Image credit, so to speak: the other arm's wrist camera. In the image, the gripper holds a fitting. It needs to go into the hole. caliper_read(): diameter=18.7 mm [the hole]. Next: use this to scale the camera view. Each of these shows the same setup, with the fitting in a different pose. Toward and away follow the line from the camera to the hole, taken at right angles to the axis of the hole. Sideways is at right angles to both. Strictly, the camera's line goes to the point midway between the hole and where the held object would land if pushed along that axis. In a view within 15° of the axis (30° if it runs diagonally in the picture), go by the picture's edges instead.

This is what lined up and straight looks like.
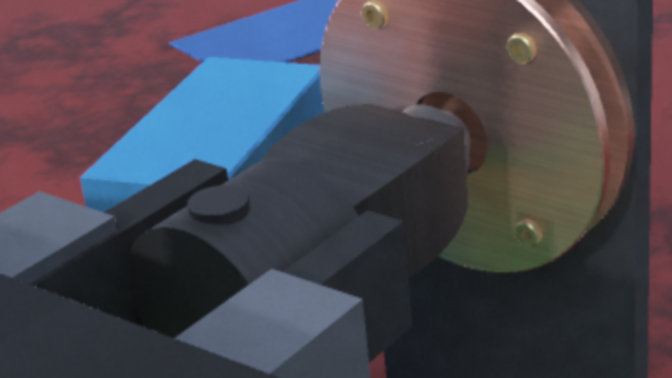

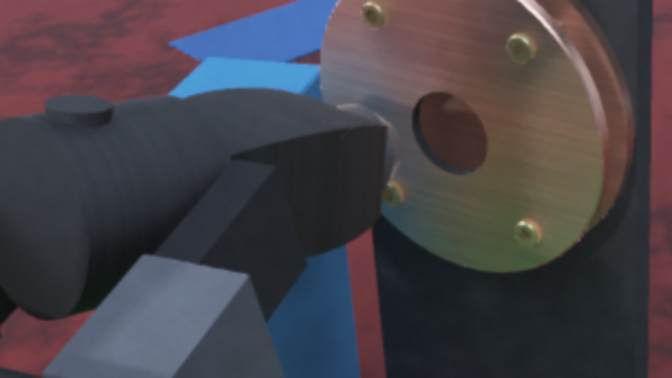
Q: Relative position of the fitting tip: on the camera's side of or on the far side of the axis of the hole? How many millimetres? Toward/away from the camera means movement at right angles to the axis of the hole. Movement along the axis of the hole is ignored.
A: 3.9 mm to the camera's side
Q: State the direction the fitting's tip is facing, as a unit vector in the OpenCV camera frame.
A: [0.60, -0.16, 0.78]

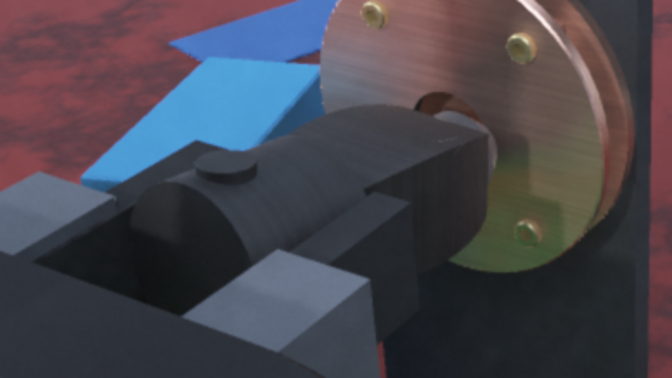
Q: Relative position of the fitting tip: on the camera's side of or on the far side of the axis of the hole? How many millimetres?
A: 5.1 mm to the camera's side
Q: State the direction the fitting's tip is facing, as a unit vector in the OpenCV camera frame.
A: [0.55, -0.29, 0.78]

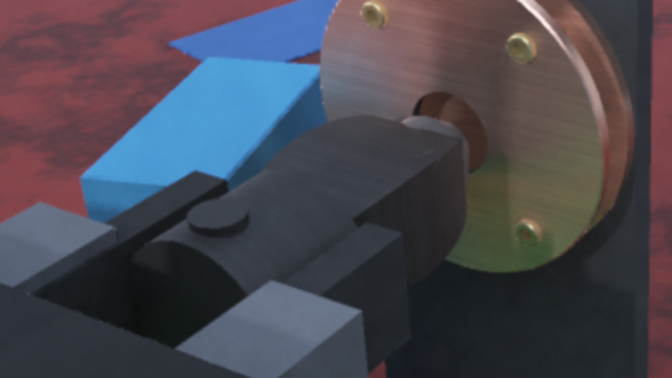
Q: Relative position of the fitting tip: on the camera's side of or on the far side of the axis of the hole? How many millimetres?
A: 1.6 mm to the far side
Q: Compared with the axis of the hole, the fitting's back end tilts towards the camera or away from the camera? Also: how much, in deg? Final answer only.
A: 0°
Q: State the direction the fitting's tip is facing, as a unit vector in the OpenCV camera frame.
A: [0.47, -0.42, 0.77]

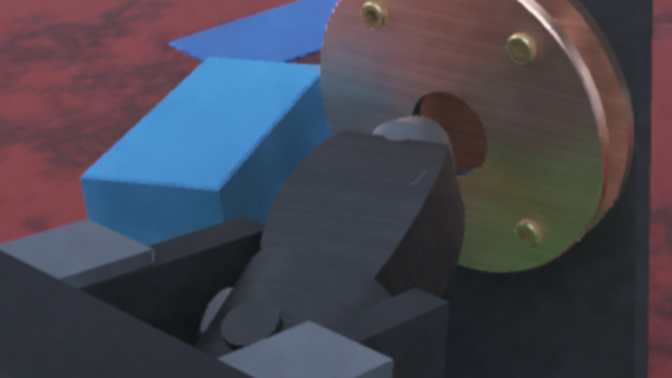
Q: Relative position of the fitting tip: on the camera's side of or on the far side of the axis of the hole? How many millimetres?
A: 0.3 mm to the far side
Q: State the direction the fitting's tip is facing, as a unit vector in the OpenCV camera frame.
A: [0.29, -0.68, 0.67]
